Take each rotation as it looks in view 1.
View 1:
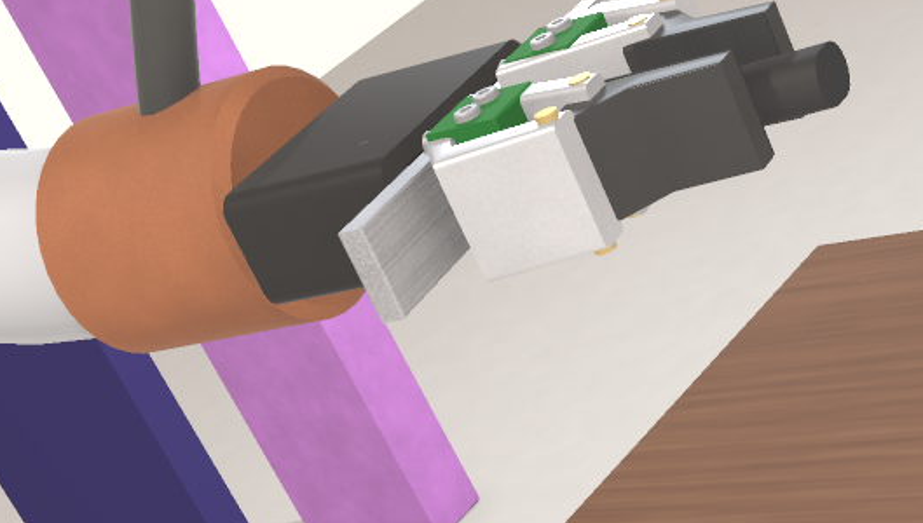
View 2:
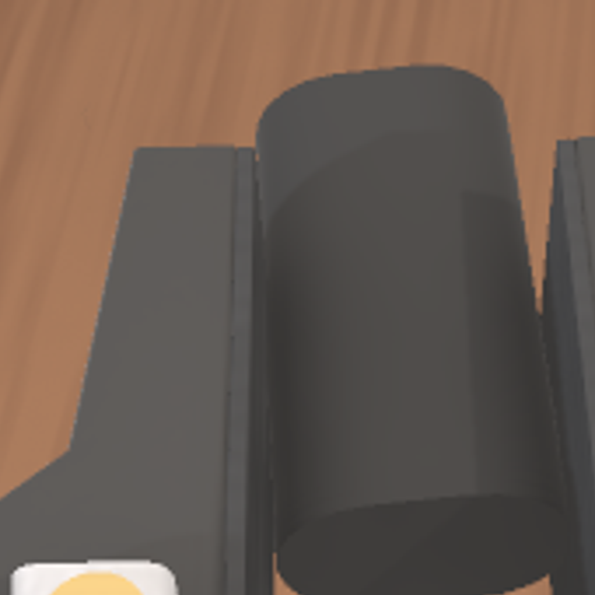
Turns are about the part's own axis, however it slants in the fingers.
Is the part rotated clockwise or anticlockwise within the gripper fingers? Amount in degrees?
4.1° clockwise
